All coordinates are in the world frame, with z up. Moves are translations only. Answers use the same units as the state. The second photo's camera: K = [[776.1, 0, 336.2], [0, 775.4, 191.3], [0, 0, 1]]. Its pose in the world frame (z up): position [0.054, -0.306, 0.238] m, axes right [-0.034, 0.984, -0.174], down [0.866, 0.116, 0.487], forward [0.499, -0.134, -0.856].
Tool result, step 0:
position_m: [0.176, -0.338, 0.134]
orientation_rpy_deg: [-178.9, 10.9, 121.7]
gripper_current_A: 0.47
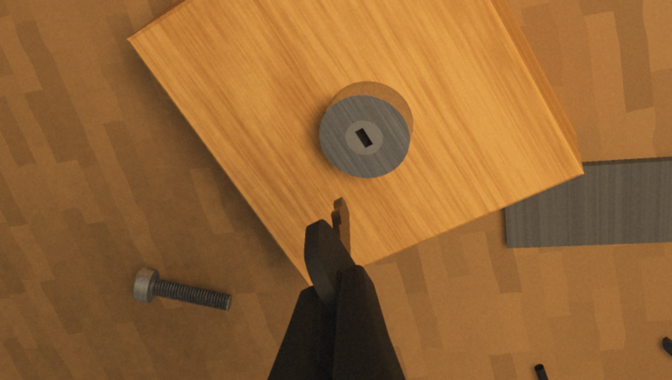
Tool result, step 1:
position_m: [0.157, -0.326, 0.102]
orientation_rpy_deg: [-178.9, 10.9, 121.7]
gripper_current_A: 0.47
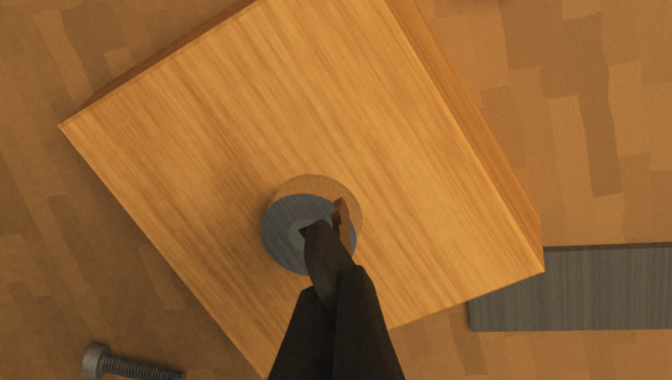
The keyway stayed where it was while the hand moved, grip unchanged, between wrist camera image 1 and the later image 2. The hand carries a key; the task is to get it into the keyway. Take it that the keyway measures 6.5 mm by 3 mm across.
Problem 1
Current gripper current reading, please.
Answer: 0.47 A
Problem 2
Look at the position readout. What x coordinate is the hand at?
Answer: 0.157 m
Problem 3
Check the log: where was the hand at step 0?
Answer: [0.176, -0.338, 0.134]
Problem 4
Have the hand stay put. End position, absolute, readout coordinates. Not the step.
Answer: [0.157, -0.326, 0.102]
